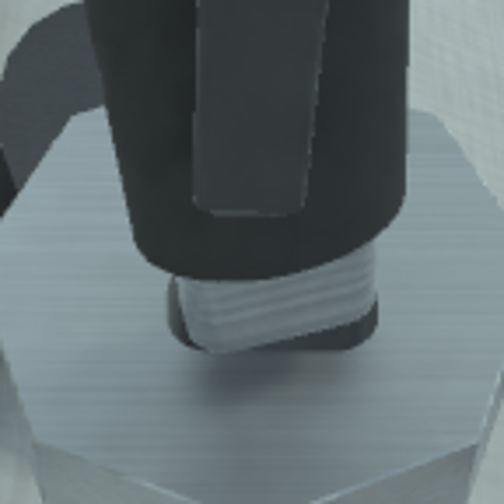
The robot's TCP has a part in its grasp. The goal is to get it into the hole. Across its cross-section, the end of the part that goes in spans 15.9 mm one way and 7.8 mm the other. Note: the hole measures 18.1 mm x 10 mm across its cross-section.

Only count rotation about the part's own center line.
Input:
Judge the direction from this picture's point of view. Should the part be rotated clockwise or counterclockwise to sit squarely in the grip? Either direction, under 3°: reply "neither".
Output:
Clockwise
